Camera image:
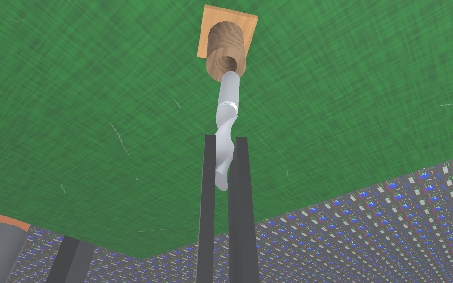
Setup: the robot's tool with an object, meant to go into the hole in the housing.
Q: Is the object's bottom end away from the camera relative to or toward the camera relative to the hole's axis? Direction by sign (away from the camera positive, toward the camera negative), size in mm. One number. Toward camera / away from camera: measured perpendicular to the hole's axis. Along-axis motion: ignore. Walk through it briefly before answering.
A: Leading end at (230, 78), hole at (226, 65)
Gap along the axis ≈ 0.9 mm
Pushed straight in, it lands at (230, 77)
Its miss has a component of 11.9 px away from the camera
Scale that way ≈ 1.6 px/mm
Offset = 11.9 / 1.6 = 7.4 mm
Answer: 7.4
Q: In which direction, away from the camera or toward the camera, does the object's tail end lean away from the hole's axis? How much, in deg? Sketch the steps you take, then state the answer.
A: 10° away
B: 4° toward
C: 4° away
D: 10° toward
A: Leading end at (230, 78)
50 mm back along its center line: (225, 132)
If it were straight, that would be at (233, 149)
The difference has a component of 14.8 px toward the camera
At about 1.62 px/mm, that's 14.8 / 1.62 = 9.1 mm
Its tail end leans asin(9.1 / 50) = 10° that way, so its leading end points away from the camera
Answer: D
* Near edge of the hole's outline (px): (225, 55)
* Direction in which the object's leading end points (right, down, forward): [0.07, -0.61, 0.79]
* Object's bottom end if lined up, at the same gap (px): (226, 66)
